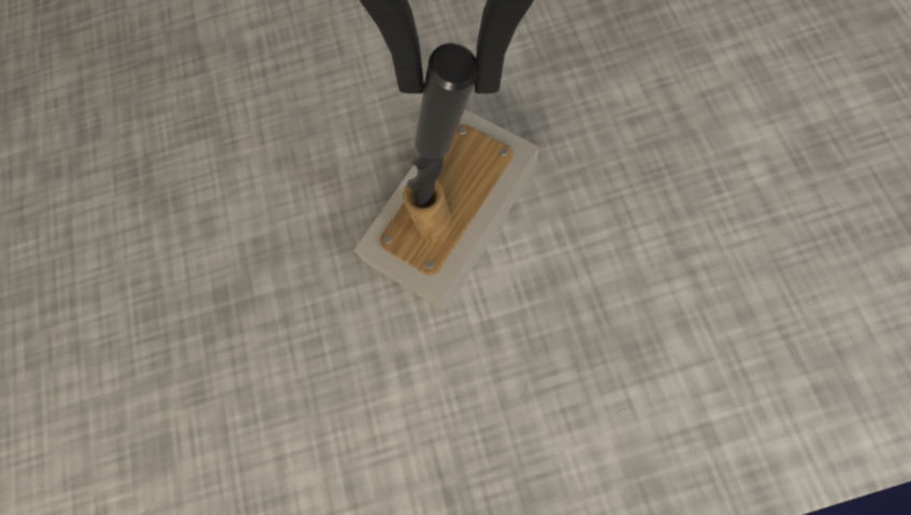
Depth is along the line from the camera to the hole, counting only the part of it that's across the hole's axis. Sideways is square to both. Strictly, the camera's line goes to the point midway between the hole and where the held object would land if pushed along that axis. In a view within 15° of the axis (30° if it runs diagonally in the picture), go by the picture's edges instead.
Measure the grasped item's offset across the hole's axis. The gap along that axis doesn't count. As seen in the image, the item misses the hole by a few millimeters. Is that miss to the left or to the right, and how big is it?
To the left, 2 mm

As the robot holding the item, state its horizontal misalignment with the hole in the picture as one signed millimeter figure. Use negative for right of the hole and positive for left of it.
+2 mm

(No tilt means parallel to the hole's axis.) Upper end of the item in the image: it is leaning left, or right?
right

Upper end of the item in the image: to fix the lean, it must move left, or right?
left

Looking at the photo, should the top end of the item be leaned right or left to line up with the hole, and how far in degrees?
Left, 10°

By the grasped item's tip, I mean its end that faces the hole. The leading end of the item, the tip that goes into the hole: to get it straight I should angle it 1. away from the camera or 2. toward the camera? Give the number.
2
